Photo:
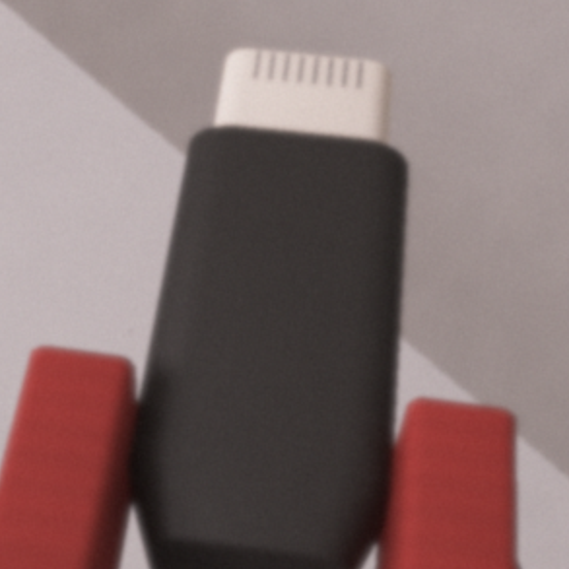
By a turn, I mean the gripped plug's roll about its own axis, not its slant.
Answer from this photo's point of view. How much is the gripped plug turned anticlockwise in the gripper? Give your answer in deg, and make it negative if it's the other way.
2
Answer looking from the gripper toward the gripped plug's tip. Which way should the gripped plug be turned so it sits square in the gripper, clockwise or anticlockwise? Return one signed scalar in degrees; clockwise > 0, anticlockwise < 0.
2
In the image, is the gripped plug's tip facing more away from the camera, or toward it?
away
